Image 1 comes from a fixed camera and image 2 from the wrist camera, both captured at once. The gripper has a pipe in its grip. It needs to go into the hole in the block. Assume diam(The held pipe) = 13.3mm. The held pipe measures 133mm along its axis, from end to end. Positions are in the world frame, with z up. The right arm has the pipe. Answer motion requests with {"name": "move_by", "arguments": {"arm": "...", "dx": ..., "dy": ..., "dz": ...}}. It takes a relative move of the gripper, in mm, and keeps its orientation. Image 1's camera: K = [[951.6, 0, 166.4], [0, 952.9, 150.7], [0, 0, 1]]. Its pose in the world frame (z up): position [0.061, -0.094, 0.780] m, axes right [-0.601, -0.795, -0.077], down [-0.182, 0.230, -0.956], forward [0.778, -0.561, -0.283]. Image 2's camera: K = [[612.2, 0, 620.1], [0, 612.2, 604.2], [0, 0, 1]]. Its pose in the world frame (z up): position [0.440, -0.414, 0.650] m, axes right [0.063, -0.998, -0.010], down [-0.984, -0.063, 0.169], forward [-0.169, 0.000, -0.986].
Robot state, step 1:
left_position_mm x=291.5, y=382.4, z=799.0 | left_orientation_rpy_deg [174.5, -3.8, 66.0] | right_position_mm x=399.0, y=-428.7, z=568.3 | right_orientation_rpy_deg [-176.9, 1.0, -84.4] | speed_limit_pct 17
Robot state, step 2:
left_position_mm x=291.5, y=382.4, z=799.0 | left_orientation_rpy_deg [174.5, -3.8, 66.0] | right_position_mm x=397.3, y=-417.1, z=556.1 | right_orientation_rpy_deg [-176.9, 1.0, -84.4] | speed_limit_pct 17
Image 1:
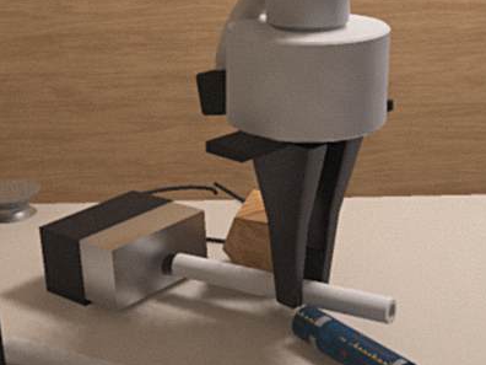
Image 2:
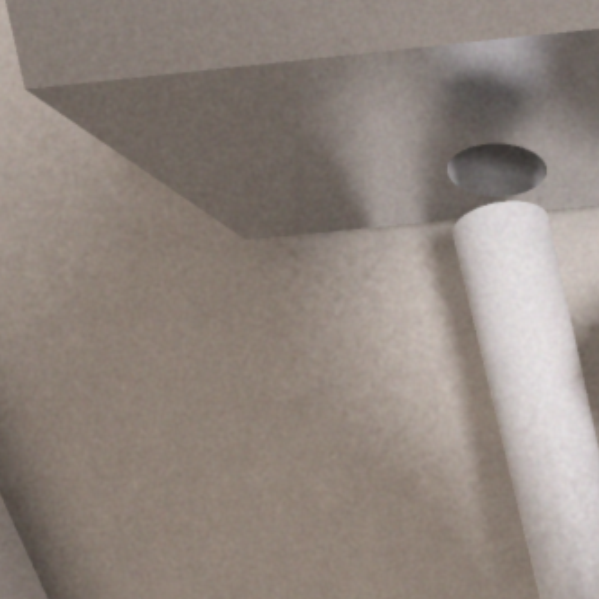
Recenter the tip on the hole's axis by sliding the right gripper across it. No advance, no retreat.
{"name": "move_by", "arguments": {"arm": "right", "dx": 0.0, "dy": 0.0, "dz": -2.1}}

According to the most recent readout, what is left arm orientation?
[174.5, -3.8, 66.0]
